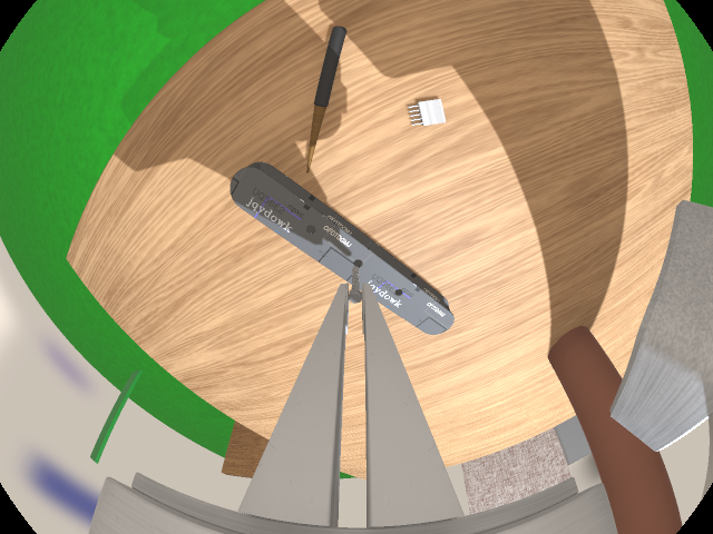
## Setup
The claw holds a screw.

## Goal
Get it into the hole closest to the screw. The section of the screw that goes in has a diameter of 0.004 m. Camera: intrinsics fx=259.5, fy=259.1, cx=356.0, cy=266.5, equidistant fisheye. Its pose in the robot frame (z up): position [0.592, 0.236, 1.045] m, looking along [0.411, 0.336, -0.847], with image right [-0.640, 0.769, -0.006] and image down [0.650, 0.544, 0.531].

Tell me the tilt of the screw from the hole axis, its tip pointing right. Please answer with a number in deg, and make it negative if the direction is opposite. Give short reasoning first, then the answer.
Tip at (355, 268)
20 mm back along its center line: (355, 290)
If it were straight, that would be at (355, 290)
The difference has a component of 0.0 px right
At about 2.04 px/mm, that's 0.0 / 2.04 = 0.0 mm
Its tail end leans asin(0.0 / 20) = 0° that way
Answer: 0
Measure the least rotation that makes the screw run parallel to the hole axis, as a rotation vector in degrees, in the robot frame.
[0, 0, 0]
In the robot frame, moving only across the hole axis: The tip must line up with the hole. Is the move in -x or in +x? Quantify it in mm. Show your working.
Move right ≈ 1.2 mm, along [-0.64, 0.77, 0.00]
Move away from the camera ≈ 2.2 mm, along [0.77, 0.64, 0.00]
x: 1.2 × -0.64 + 2.2 × 0.77 = 0.9 mm
Answer: +x, 0.9 mm
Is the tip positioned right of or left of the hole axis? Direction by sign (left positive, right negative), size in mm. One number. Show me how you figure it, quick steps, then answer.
Tip at (355, 268), hole at (358, 263)
Gap along the axis ≈ 9.4 mm
Pushed straight in, it lands at (356, 260)
Its miss has a component of 2.0 px left
Scale that way ≈ 1.71 px/mm
Offset = 2.0 / 1.71 = 1.2 mm
Answer: 1.2
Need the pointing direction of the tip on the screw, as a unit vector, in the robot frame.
[0.00, 0.00, -1.00]
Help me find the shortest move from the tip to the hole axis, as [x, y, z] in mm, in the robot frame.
[0.9, 2.3, 0.0]
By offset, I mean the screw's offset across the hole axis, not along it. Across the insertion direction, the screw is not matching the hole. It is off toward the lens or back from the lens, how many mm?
Toward the lens, 2.2 mm.
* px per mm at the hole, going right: 1.7
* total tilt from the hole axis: 0 degrees
